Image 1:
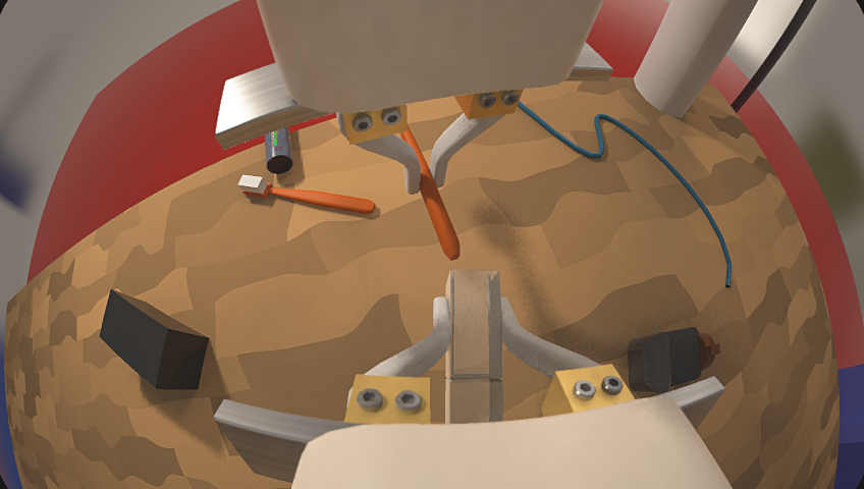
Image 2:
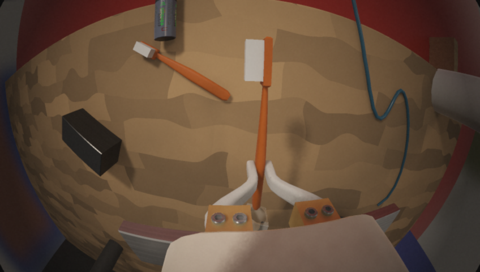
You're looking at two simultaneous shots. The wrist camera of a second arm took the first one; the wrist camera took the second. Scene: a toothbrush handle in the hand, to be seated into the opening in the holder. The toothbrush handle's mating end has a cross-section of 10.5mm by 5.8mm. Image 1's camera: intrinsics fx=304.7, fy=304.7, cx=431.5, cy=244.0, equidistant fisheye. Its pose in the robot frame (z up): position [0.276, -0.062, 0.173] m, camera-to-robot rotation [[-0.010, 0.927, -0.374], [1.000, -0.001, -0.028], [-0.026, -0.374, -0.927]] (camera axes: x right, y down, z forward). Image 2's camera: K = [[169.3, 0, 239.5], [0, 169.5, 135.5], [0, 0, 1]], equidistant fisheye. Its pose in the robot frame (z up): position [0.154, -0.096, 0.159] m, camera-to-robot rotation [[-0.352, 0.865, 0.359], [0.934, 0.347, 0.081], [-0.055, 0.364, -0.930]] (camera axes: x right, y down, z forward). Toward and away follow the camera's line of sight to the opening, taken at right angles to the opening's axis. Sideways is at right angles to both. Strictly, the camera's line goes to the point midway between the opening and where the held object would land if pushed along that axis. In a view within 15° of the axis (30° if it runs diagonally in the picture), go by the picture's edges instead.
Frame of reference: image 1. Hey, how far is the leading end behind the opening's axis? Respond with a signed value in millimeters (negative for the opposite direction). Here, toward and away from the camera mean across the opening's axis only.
-1.5
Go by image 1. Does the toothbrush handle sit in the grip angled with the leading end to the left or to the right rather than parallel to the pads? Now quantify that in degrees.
0°
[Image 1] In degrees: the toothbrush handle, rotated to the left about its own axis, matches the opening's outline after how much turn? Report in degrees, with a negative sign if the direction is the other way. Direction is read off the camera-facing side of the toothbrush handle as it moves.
2
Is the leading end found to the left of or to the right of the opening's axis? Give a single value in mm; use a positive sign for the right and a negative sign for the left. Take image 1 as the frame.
-5.4
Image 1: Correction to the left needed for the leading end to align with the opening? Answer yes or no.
no
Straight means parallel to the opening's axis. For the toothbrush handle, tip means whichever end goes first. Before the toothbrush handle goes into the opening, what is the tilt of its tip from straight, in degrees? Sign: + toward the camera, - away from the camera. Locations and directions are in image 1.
-3°
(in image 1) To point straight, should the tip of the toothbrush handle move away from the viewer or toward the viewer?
toward
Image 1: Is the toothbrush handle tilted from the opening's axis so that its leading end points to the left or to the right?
right
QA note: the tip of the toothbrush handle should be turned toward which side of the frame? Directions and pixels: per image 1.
Left
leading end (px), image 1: [455, 257]
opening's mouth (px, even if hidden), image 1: [470, 277]
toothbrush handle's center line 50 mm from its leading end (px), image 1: [414, 155]
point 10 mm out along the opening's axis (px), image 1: [469, 252]
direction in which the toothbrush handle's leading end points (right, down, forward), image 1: [0.33, 0.88, -0.34]
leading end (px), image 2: [255, 207]
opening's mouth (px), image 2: [258, 214]
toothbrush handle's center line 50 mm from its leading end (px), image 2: [261, 148]
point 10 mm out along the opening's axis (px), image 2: [263, 206]
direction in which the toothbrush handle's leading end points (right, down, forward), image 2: [-0.02, 0.92, 0.38]
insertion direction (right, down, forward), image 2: [-0.35, 0.87, 0.35]
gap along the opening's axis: 7.7 mm
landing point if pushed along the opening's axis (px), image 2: [251, 213]
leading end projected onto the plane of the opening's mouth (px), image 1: [455, 277]
